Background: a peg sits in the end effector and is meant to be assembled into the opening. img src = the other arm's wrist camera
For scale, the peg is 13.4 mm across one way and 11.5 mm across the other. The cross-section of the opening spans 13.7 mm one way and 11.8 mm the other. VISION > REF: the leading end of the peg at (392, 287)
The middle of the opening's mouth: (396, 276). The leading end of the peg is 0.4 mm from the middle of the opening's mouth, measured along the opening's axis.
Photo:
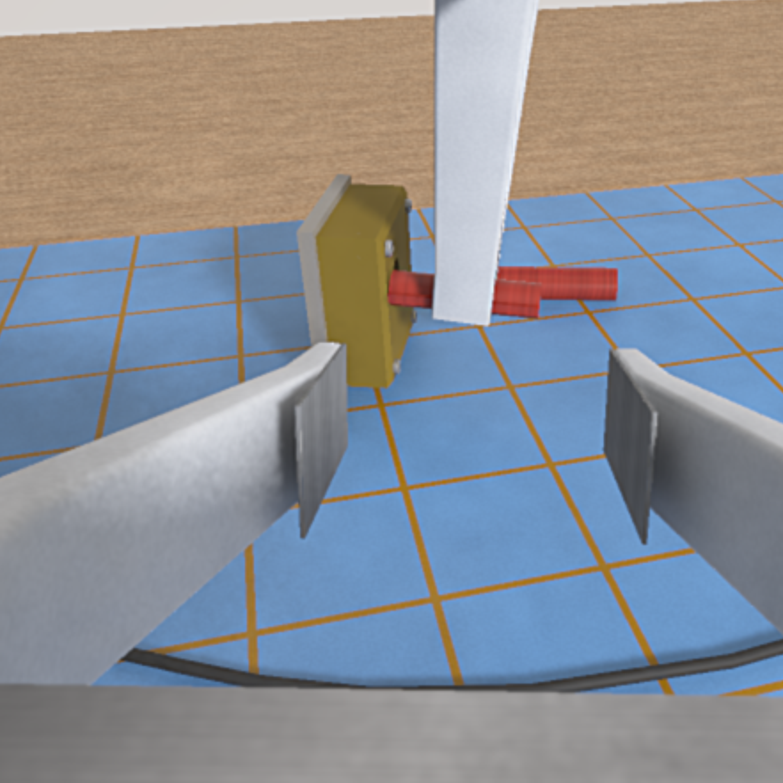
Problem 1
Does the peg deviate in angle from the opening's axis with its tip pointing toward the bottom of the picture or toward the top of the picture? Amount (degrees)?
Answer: 3 deg up
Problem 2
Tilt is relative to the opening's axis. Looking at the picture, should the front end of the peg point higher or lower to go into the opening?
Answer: lower
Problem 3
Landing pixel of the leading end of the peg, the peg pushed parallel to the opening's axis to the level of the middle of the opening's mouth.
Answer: (391, 287)
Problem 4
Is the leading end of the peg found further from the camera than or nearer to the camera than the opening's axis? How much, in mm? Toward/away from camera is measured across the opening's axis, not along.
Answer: Hard to tell from this view: somewhere between 13.0 mm nearer and 0.0 mm. A closer look or another angle would help.
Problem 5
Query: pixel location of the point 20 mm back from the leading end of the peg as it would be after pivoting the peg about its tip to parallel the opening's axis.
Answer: (453, 290)
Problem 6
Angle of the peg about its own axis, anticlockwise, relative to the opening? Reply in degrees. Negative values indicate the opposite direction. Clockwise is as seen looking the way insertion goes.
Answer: 0
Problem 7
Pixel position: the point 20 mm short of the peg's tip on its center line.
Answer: (453, 293)
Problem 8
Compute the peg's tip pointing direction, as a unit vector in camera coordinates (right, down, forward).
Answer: [-0.99, -0.10, 0.06]
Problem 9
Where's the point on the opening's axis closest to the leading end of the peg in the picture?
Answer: (397, 276)
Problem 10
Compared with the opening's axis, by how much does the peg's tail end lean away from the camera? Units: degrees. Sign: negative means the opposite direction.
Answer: 1
